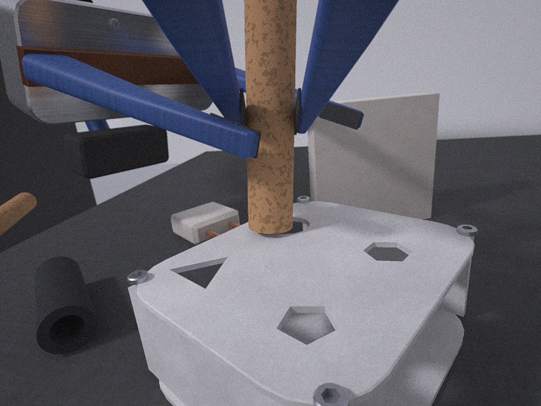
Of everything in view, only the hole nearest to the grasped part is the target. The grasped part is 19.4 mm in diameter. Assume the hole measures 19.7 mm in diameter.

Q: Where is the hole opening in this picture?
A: (288, 225)
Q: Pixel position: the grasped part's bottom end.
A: (270, 225)
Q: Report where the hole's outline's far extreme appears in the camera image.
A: (286, 217)
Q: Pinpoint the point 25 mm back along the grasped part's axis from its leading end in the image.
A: (270, 169)
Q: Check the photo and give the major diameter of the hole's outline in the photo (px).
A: 43
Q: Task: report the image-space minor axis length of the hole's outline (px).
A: 17
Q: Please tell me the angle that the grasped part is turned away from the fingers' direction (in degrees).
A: 64
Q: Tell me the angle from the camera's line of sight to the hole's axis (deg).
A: 67
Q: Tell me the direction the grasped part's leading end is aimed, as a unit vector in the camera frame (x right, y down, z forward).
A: [0.00, 0.96, 0.27]
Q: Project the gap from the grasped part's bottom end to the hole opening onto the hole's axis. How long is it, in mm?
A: 2 mm
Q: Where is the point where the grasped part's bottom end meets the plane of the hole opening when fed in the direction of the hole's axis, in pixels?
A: (270, 230)
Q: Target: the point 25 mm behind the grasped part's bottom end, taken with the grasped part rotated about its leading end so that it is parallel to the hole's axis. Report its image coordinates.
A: (265, 170)
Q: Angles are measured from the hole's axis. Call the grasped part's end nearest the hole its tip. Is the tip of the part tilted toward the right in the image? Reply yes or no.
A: no
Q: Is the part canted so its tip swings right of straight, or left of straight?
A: Left
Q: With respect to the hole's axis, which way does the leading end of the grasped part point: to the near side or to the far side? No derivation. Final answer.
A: near side
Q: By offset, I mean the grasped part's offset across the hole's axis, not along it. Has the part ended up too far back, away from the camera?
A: No
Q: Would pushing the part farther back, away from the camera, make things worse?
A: No
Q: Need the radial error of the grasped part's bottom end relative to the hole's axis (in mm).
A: 9
